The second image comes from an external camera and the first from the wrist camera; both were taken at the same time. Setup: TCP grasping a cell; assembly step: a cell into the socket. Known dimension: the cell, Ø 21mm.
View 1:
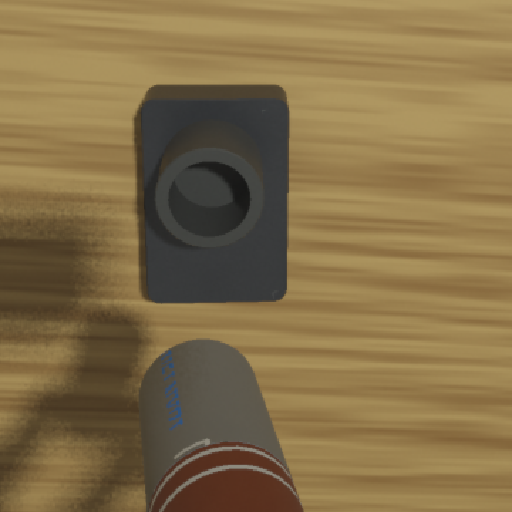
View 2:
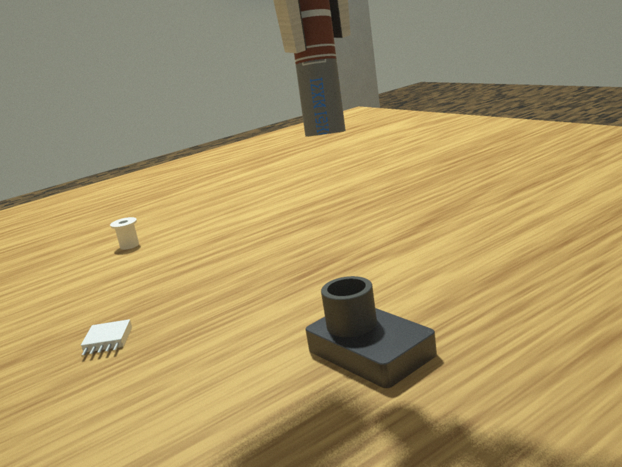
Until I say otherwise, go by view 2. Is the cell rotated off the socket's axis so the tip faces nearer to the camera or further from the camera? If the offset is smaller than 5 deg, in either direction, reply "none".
nearer
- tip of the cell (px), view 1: (198, 394)
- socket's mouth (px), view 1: (209, 199)
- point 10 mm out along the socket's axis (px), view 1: (208, 215)
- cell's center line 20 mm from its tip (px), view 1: (210, 451)
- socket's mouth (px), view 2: (346, 287)
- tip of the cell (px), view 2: (325, 134)
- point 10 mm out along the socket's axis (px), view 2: (344, 271)
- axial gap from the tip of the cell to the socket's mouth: 87.4 mm
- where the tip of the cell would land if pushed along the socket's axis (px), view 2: (347, 286)
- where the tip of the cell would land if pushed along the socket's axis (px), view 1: (212, 199)

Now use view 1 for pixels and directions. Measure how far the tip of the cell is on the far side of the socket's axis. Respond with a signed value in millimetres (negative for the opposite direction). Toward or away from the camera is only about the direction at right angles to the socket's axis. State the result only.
-0.2
